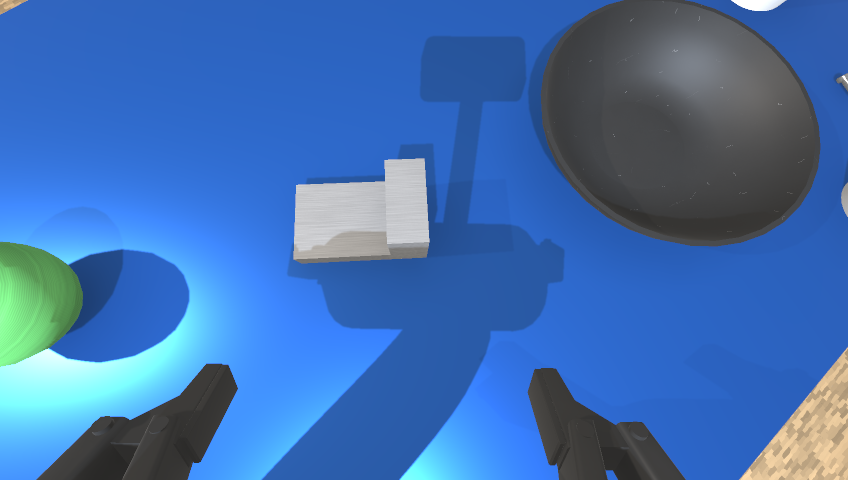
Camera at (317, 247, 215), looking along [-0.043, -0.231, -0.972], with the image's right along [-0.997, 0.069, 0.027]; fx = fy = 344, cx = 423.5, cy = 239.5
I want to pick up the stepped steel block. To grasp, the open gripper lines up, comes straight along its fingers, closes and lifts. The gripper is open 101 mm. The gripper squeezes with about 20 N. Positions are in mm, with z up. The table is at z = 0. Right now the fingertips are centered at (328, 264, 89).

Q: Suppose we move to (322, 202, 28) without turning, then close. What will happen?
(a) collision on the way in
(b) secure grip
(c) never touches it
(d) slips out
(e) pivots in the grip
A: b
